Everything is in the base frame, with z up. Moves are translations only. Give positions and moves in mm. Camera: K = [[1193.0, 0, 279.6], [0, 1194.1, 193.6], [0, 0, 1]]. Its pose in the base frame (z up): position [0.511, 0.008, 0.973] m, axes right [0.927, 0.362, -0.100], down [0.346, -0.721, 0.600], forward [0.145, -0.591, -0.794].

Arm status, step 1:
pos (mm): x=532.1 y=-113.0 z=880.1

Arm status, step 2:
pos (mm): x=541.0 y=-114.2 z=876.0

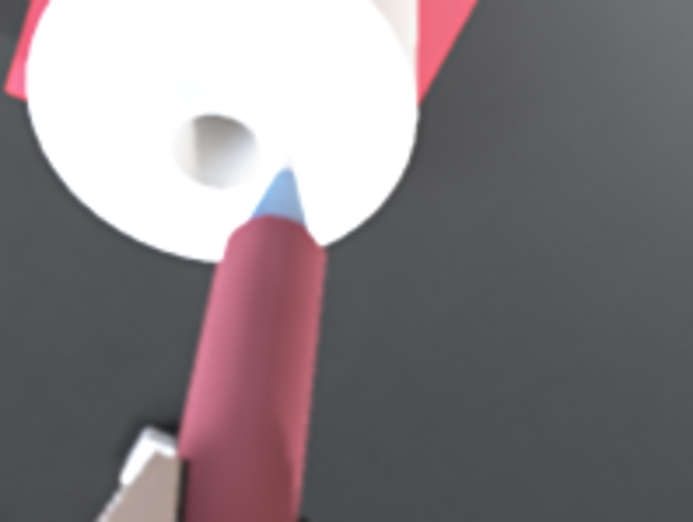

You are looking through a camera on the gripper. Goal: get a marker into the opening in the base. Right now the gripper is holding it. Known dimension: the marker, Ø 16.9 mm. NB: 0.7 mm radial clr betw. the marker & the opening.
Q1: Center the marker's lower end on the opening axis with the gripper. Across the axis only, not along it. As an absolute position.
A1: x=529.3 y=-123.4 z=876.0

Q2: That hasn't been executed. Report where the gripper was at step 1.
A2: x=532.1 y=-113.0 z=880.1
